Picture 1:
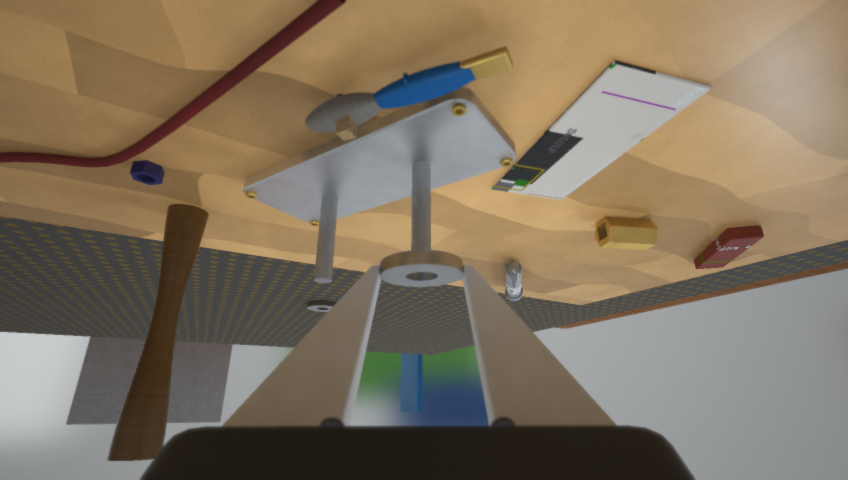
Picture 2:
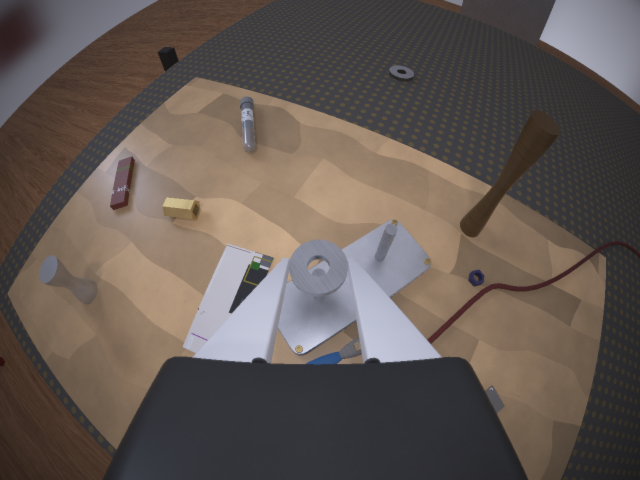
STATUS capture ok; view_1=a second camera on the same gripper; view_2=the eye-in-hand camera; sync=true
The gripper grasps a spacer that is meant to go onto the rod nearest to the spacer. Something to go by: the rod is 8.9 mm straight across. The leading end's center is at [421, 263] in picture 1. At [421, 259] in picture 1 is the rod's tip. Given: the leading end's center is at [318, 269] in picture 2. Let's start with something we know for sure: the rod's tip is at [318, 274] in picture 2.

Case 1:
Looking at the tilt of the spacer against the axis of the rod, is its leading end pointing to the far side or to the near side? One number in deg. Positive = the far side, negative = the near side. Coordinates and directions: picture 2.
-1

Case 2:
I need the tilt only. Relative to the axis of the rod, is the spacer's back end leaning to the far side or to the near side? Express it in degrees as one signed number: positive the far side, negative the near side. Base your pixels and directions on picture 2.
1
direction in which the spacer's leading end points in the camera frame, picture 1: [-0.02, -0.94, 0.35]

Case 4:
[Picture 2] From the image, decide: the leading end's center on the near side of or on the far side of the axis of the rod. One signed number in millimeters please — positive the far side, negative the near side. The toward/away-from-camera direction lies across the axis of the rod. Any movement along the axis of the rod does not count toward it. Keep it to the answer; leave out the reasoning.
3

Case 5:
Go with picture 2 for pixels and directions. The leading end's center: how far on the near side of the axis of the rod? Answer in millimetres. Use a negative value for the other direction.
-3
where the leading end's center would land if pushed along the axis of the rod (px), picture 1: [421, 261]
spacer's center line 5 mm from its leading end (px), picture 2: [318, 266]
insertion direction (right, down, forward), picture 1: [0.00, -0.93, 0.36]
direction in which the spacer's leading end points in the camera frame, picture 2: [0.02, 0.47, 0.88]
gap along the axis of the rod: 1 mm
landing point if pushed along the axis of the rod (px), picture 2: [318, 269]
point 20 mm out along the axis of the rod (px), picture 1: [421, 304]
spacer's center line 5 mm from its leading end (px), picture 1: [421, 273]
